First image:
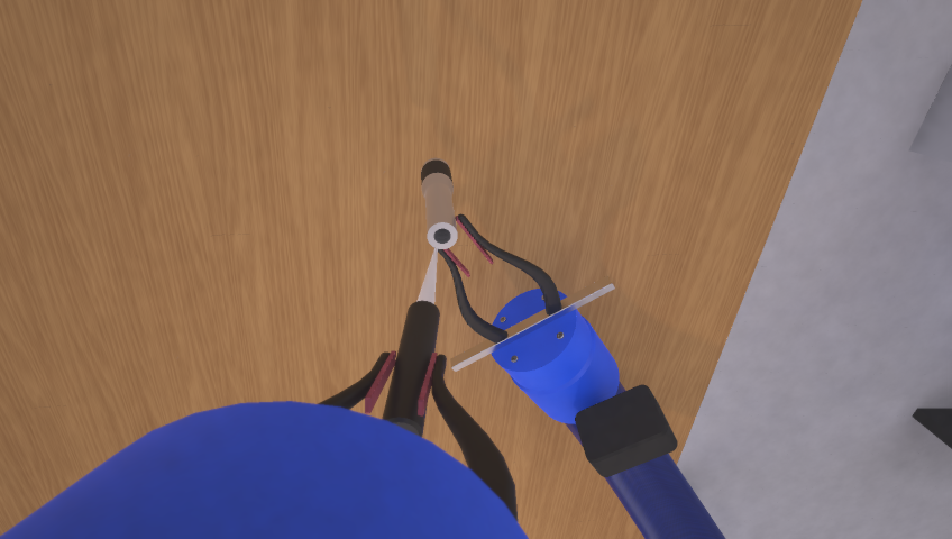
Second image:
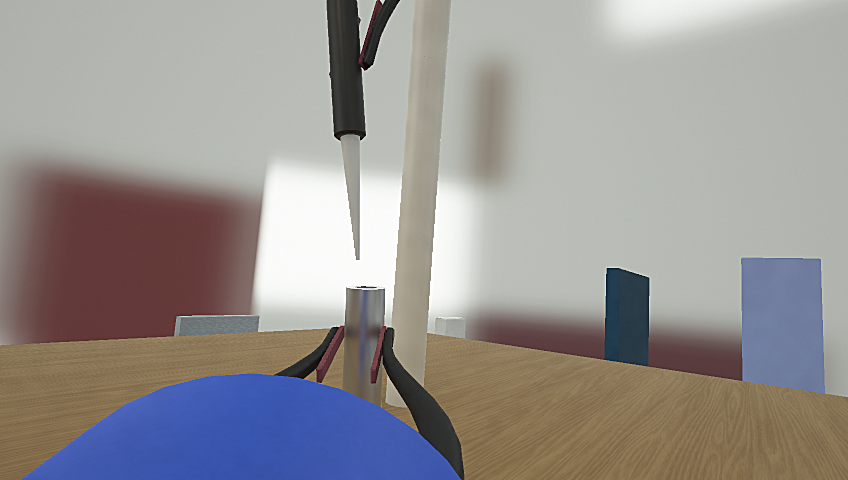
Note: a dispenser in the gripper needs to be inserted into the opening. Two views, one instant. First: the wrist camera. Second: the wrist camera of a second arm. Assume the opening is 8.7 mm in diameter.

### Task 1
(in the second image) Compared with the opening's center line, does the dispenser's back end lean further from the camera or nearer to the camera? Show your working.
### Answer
If it were straight, the dispenser would be seen about 88° from end-on
It's seen about 93° from end-on
Its back end leans 93 - 88 = 5° further from the camera, so its tip points nearer to the camera
So: Further
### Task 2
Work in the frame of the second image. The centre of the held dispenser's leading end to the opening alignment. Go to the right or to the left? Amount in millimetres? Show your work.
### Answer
Tip at [357, 259], opening at [366, 287]
Gap along the axis ≈ 10.7 mm
Pushed straight in, it lands at [356, 286]
Its miss has a component of 9.4 px to the left
Scale that way ≈ 2.55 px/mm
Offset = 9.4 / 2.55 = 3.7 mm
So: 3.7 mm right
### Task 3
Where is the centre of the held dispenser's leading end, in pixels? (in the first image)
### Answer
[436, 249]
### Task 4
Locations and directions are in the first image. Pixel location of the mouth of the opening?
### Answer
[442, 236]
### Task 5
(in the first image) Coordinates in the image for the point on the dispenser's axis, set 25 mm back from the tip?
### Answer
[430, 277]
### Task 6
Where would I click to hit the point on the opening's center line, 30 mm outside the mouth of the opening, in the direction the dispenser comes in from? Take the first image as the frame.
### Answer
[445, 267]
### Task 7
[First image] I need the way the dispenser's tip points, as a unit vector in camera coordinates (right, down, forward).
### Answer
[0.03, -0.54, 0.84]
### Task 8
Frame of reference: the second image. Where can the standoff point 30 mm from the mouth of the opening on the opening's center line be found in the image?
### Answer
[369, 211]
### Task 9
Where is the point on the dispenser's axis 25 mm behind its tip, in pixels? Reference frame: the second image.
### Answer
[353, 198]
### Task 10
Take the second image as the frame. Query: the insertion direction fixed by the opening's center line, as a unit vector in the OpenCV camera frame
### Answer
[-0.04, 1.00, -0.02]
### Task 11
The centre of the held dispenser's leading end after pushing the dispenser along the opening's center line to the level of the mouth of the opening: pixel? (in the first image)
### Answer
[435, 238]
